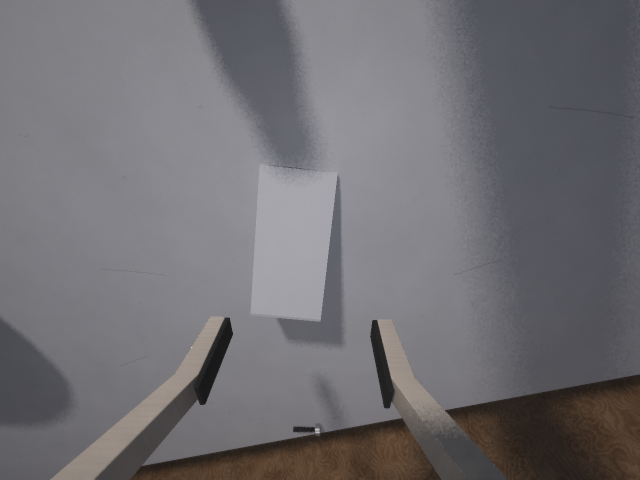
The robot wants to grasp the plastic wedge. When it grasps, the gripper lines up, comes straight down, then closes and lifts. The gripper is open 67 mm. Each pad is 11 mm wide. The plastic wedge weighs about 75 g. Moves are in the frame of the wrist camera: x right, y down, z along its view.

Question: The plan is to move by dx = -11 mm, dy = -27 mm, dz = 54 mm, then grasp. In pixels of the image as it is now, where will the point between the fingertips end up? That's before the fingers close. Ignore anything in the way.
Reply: [290, 261]

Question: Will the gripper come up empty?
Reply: No
